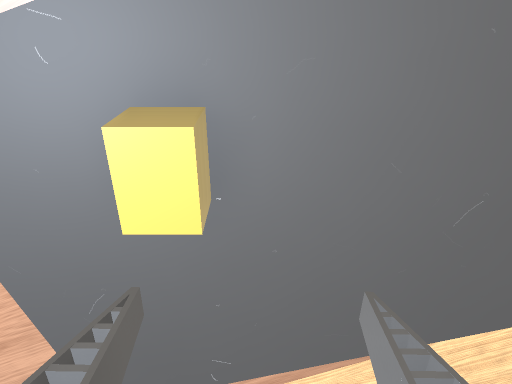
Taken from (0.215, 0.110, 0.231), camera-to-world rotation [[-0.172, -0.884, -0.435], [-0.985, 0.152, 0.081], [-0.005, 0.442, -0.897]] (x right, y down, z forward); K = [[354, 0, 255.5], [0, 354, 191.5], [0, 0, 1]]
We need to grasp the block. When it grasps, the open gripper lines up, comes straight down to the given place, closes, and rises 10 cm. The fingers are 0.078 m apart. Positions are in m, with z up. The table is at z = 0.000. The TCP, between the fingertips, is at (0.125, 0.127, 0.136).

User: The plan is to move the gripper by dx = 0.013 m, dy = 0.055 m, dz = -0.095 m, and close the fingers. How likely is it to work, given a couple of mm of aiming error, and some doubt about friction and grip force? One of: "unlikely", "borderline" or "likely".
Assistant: borderline
